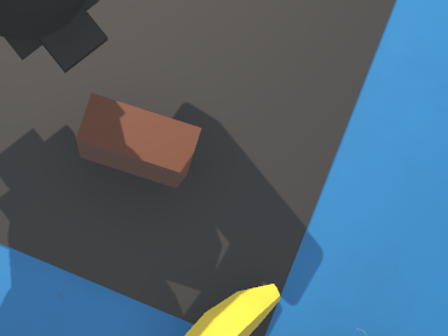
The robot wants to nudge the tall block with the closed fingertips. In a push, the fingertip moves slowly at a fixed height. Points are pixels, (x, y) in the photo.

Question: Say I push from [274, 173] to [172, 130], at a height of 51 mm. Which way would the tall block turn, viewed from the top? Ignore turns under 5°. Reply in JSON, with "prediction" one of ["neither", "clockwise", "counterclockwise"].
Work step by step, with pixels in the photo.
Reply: In the photo, it goes mostly left.
The center of mass is at [136, 143]. Projected to the push's height, it's at [137, 138].
The push's line passes above the center of mass.
Pushing left, above the center of mass, turns it counterclockwise.
Answer: {"prediction": "counterclockwise"}
